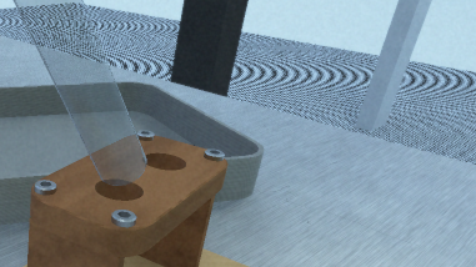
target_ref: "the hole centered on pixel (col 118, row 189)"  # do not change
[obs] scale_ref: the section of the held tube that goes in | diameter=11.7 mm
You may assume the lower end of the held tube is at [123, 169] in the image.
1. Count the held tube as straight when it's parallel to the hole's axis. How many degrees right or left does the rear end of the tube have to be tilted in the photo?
23° right.

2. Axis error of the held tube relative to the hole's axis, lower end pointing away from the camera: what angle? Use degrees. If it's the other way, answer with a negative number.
21

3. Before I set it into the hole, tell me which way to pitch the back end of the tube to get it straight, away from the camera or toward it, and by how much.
Away from the camera by 21°

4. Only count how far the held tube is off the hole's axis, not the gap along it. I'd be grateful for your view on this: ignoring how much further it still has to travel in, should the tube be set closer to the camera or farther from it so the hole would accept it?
farther
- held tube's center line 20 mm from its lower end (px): [95, 105]
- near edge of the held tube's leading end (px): [125, 185]
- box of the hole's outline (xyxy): [94, 179, 143, 200]
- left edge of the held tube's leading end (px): [103, 173]
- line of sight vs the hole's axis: 64°
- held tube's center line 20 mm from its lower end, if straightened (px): [135, 87]
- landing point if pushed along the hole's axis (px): [118, 208]
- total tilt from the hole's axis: 31°
